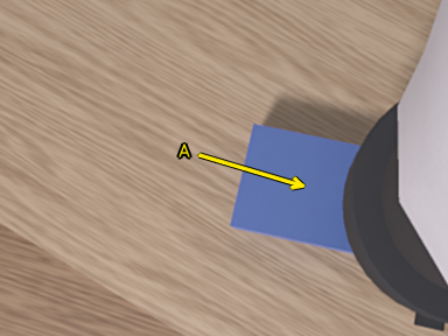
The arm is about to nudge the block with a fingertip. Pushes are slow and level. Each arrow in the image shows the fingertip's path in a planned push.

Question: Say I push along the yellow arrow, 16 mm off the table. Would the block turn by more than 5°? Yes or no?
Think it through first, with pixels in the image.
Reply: The push goes from (200, 155) to (302, 185).
In the image, it goes mostly right.
The center of mass is at (308, 191).
The push's line passes through the center of mass.
Pushing right, through the center of mass, slides it with almost no turn.
Answer: No
